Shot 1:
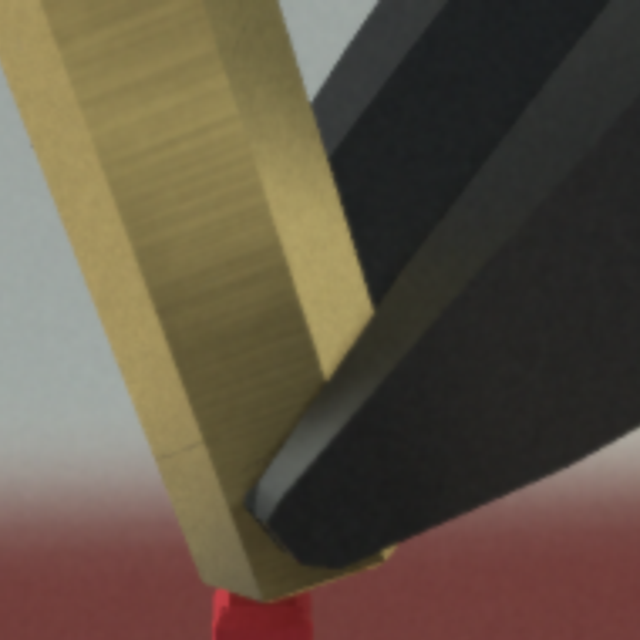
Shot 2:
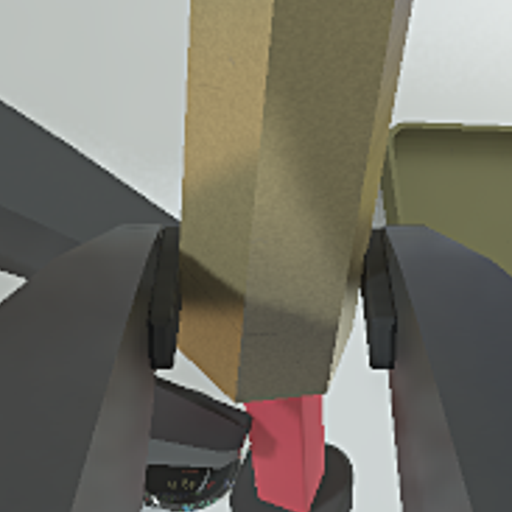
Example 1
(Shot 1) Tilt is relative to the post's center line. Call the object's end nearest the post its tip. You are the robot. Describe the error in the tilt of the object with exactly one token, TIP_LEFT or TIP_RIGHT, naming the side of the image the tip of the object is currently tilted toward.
TIP_RIGHT

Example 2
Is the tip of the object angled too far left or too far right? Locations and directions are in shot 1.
Too far right

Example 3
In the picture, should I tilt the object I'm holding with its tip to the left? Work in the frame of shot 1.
Yes

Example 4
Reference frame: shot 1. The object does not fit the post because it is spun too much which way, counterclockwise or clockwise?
counterclockwise

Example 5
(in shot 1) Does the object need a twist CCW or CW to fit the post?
It needs a 3° twist CW.

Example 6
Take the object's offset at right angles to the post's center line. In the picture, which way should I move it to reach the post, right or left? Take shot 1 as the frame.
left

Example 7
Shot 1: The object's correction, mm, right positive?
-3.5 mm

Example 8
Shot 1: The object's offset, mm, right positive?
3.5 mm
